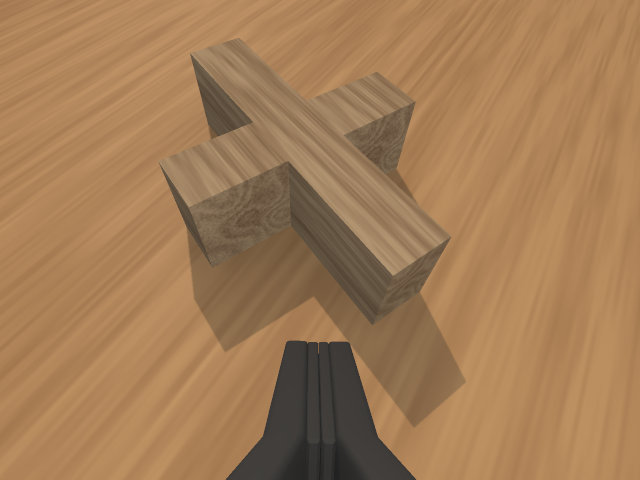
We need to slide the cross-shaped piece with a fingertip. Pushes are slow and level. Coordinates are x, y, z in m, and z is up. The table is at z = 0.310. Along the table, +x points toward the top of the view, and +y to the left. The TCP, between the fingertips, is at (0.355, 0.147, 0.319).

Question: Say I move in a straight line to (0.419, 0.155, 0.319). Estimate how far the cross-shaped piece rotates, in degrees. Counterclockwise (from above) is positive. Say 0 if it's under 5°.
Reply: 0

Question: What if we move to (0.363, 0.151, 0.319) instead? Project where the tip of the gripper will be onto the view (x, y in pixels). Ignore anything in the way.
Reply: (303, 351)
